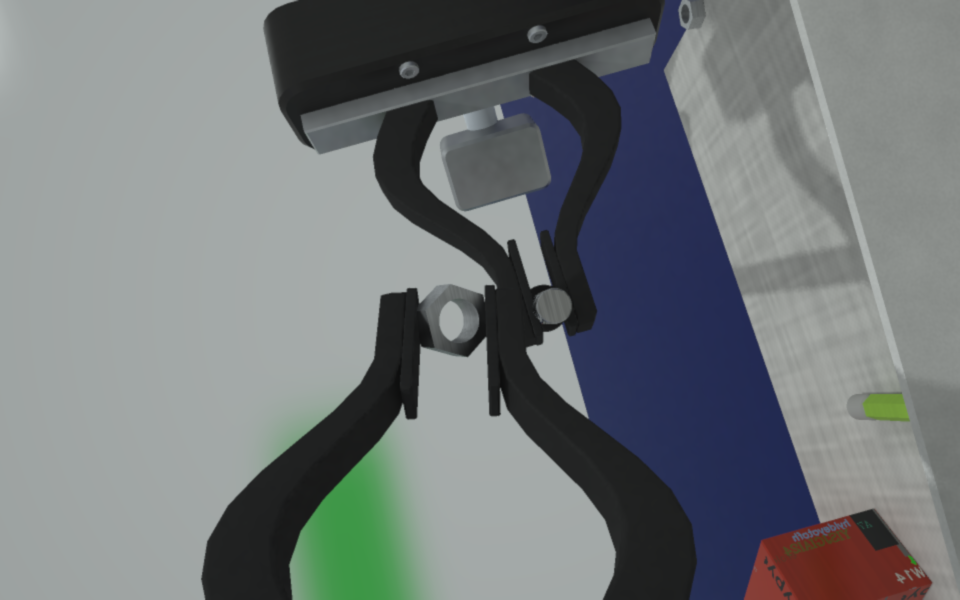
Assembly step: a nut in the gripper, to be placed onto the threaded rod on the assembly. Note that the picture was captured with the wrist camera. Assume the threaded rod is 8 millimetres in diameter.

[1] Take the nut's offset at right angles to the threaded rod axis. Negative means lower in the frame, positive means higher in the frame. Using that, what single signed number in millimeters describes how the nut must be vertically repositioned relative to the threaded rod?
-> +3 mm
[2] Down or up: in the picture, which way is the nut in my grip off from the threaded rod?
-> down
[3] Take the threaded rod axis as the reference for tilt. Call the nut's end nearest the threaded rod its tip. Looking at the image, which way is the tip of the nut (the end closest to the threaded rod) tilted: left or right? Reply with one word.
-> left
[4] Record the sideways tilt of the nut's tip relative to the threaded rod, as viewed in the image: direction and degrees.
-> Left, 28°
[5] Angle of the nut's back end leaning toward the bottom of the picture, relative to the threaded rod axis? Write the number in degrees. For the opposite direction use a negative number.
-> 0
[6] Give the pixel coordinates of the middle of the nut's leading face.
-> (444, 320)
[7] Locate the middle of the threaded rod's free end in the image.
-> (554, 305)
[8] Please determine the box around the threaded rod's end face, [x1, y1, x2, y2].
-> [536, 288, 571, 323]
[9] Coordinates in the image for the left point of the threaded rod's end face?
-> (536, 305)
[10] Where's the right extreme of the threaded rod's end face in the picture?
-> (572, 305)
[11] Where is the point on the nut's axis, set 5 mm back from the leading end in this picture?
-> (455, 320)
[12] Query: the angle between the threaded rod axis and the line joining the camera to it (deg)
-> 5
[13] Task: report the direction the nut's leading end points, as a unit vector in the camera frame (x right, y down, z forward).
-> [-0.47, 0.03, 0.88]
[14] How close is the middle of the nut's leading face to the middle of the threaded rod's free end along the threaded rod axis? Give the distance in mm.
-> Unclear from nearly end-on: about 0 to 17 mm. A side view would settle it.
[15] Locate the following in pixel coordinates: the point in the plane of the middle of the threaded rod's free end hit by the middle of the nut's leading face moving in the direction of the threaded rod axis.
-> (447, 321)
